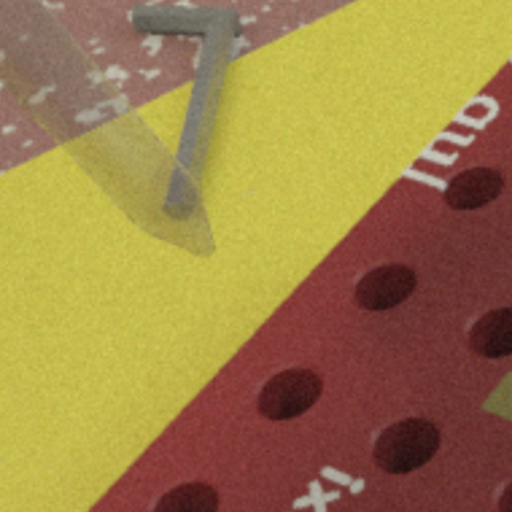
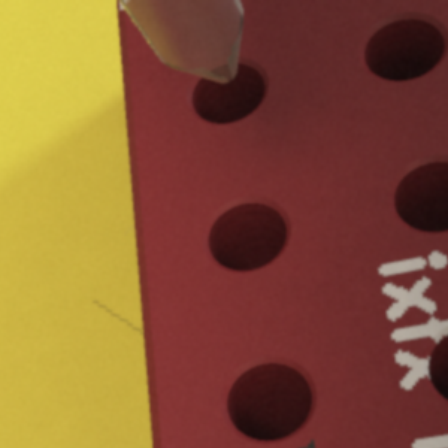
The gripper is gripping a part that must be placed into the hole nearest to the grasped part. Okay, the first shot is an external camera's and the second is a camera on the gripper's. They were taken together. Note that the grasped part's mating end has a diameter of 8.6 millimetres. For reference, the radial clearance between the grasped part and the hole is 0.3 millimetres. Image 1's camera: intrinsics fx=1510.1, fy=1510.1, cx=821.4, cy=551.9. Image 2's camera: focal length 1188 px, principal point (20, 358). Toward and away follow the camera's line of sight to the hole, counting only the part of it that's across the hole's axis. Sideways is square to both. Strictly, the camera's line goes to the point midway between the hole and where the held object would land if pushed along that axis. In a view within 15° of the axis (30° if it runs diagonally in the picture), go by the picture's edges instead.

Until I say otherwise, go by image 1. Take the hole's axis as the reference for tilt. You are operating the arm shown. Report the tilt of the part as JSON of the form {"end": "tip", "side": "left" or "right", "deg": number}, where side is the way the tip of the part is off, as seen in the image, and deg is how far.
{"end": "tip", "side": "right", "deg": 7}
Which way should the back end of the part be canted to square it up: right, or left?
It should be canted right.
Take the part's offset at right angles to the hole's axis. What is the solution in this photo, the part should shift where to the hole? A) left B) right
A
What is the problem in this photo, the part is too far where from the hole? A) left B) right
B
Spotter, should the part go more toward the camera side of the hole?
No
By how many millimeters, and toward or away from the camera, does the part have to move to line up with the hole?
3.0 mm away from the camera.
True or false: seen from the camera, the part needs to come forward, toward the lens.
False
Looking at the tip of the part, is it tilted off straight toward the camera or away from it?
Toward
